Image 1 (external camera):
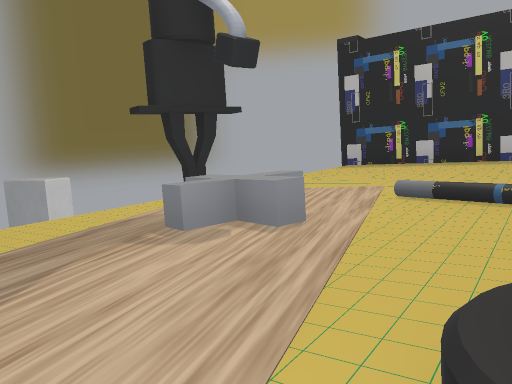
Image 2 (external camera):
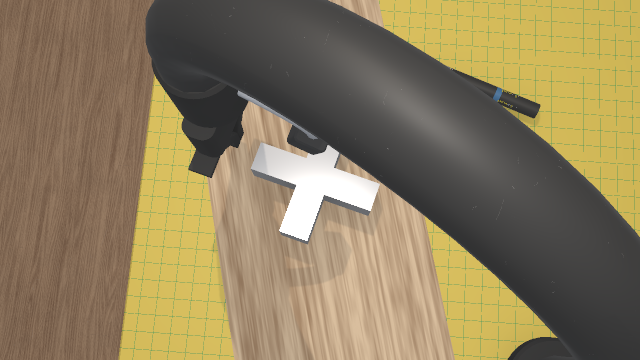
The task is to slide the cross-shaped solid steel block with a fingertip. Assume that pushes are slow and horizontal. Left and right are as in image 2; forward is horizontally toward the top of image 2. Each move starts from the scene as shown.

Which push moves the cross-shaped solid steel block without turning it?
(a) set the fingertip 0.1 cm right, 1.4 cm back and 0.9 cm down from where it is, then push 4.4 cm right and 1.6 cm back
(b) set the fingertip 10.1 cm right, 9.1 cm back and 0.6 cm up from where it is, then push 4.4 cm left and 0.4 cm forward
(a)

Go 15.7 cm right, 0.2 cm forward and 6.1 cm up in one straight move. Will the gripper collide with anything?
Yes

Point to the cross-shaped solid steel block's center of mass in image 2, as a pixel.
(315, 179)
